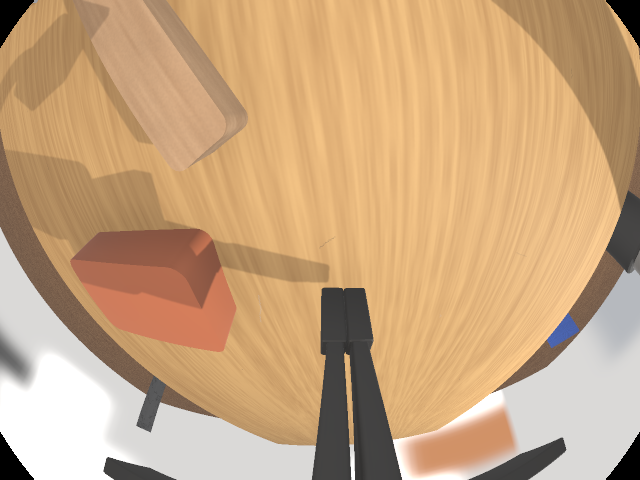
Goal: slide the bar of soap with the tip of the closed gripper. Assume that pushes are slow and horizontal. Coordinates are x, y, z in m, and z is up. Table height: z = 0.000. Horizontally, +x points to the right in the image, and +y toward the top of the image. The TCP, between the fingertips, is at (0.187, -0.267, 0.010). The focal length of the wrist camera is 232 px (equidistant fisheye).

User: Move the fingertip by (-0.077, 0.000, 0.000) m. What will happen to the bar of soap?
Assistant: It slides along with almost no turn.

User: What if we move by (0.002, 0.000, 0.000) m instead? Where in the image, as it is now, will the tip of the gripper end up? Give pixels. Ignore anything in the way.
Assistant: (346, 295)

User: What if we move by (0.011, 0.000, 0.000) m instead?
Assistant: (367, 295)

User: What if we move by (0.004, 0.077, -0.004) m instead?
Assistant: (368, 91)
